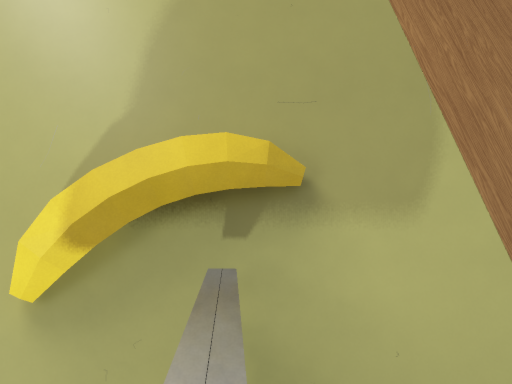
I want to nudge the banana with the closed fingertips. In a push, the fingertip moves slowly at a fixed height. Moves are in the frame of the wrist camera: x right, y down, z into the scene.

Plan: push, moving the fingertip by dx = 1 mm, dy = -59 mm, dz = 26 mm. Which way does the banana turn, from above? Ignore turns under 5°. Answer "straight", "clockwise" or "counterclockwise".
counterclockwise

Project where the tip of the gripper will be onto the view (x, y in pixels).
(230, 137)

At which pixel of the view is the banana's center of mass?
(155, 188)

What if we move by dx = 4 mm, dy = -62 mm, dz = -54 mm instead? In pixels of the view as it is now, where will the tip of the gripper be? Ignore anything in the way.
(215, 70)
